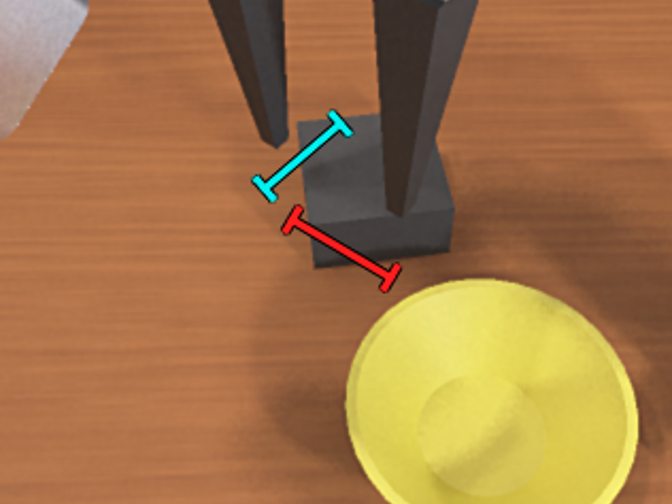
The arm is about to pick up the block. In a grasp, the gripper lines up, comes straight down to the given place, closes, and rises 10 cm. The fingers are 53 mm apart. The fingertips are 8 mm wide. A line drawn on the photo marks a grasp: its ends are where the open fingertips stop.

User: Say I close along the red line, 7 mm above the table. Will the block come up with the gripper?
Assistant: No
